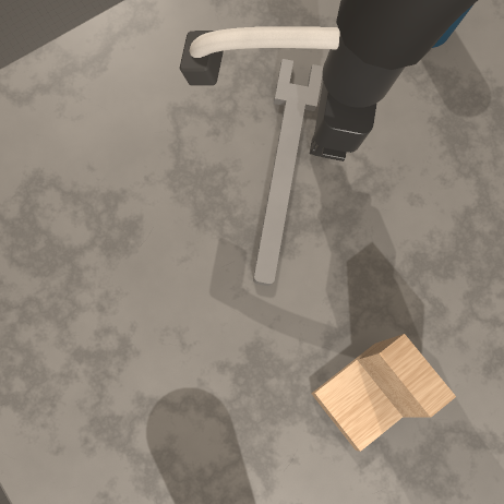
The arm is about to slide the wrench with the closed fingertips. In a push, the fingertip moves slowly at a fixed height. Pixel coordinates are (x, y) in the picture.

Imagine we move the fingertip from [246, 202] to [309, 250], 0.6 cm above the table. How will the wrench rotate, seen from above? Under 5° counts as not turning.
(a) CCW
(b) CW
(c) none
a
